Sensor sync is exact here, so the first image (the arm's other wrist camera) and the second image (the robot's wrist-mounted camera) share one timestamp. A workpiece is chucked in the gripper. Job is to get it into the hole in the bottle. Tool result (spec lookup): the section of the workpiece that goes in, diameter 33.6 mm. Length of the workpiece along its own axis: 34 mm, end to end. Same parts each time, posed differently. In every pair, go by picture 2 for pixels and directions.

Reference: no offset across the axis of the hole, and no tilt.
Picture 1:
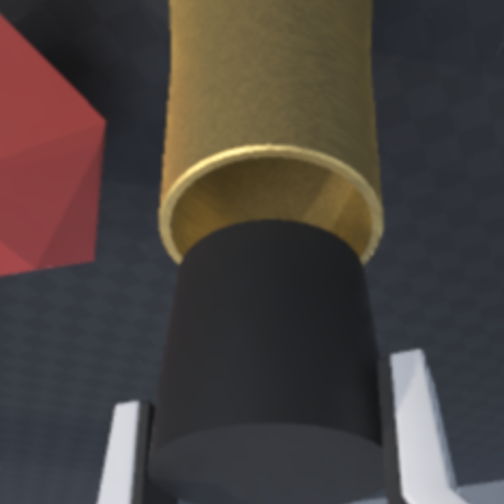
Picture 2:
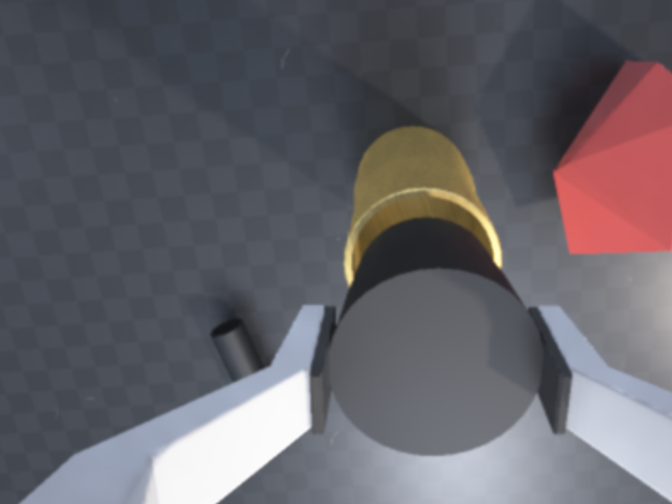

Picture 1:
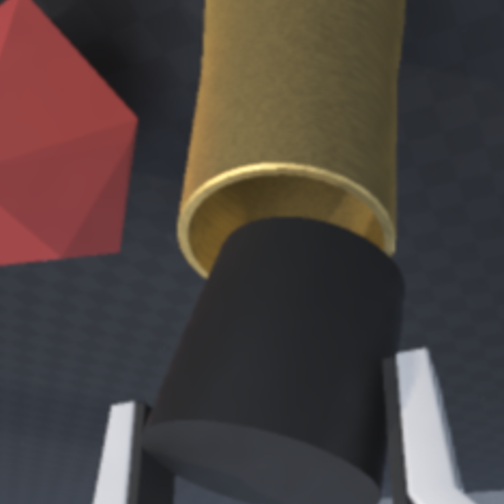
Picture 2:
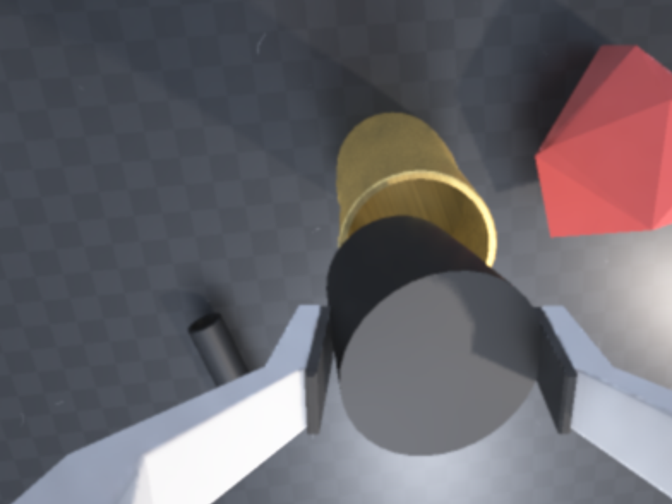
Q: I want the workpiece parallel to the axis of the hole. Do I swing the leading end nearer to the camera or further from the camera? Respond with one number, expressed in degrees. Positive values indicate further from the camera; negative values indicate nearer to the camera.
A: +4
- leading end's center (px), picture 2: [395, 281]
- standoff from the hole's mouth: 10.6 mm

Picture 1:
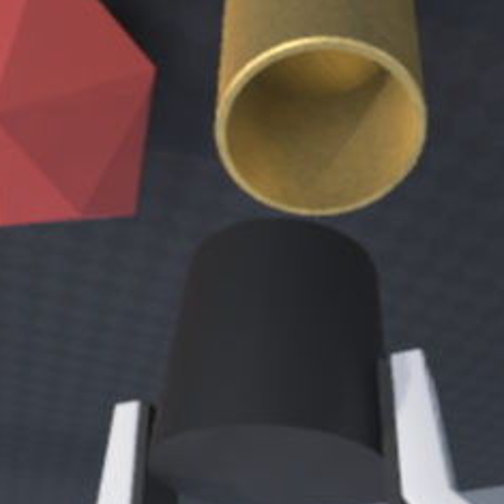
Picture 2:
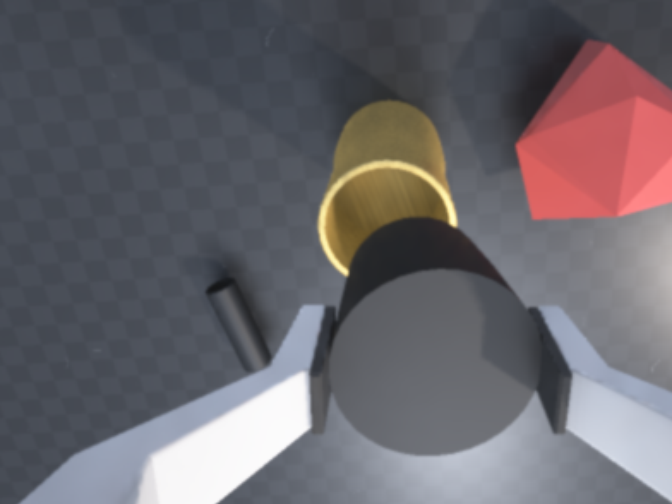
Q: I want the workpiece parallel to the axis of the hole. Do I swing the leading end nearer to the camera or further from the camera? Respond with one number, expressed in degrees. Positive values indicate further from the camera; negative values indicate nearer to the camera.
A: -3
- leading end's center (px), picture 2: [416, 282]
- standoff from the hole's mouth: 30.8 mm

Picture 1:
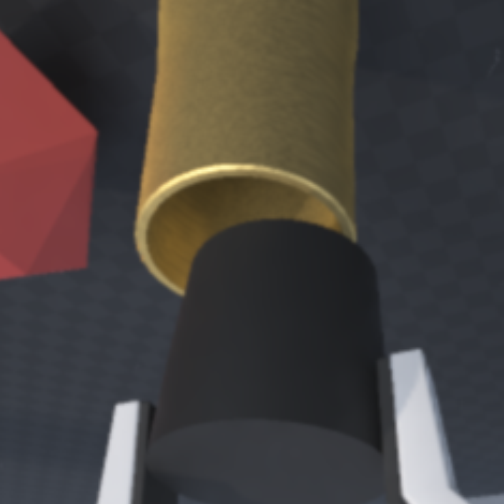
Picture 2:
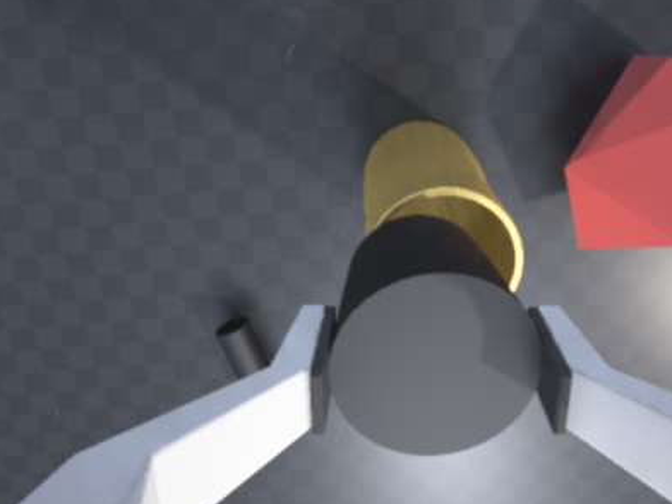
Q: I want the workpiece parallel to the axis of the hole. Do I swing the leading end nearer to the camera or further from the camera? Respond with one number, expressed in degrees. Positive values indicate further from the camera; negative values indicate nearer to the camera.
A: +1
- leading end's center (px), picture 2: [417, 279]
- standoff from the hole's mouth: 8.5 mm

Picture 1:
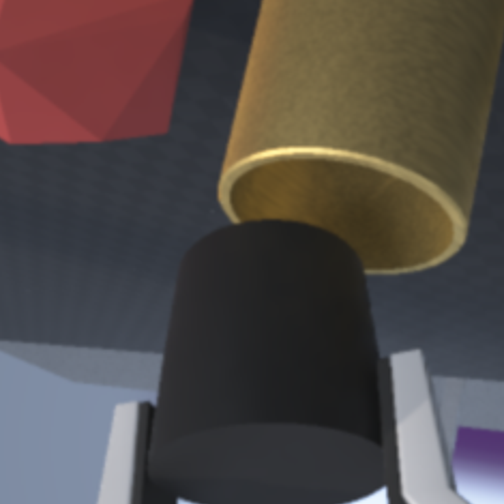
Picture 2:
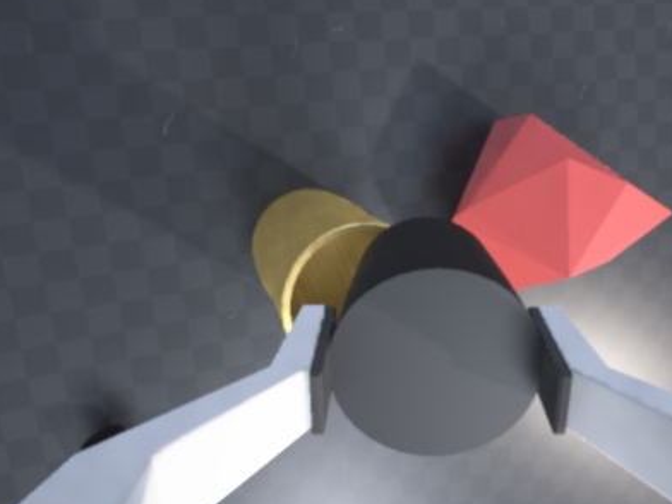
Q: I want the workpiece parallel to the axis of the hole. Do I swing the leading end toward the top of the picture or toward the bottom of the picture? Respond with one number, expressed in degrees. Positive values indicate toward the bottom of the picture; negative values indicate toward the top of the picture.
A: +11
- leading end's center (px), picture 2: [425, 282]
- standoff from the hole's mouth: 8.0 mm

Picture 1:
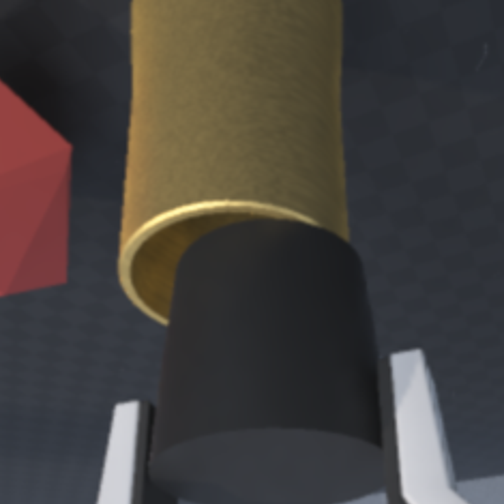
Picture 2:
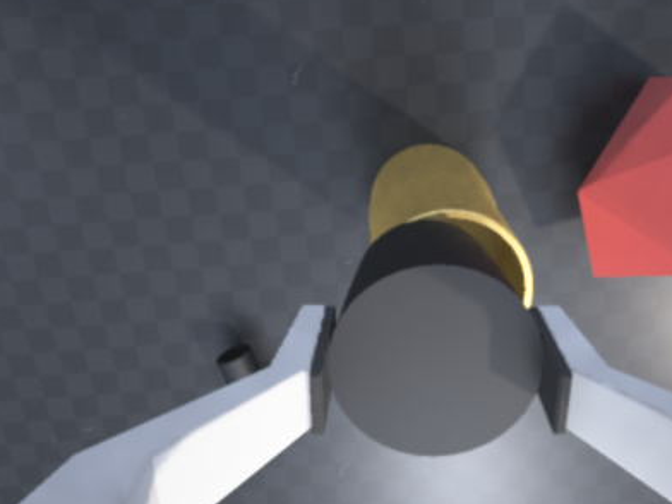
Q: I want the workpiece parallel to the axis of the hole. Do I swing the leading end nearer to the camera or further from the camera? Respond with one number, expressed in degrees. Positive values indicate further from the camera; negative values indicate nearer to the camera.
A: 0
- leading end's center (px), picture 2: [425, 285]
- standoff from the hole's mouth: 0.2 mm
